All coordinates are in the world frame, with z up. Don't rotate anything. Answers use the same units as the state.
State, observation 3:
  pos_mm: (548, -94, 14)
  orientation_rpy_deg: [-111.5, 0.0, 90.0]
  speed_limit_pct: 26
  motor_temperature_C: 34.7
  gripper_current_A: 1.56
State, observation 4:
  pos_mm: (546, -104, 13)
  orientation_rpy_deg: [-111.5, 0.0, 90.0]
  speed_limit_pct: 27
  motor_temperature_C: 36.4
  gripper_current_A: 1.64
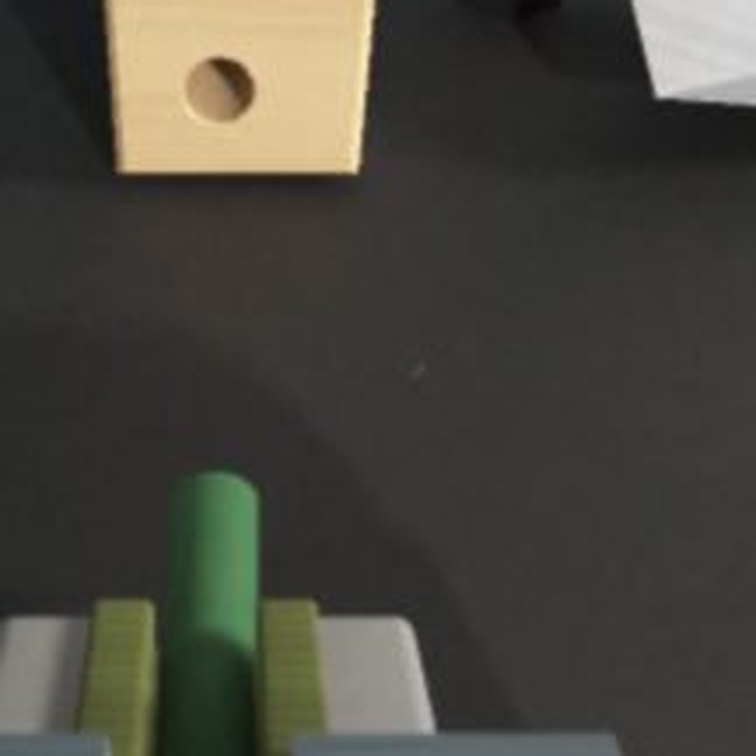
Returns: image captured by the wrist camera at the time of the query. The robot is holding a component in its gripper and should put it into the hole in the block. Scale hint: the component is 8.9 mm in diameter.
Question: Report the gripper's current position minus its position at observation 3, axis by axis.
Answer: (-2, -10, -1)

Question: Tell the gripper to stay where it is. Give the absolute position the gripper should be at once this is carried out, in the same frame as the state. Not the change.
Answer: (546, -104, 13)
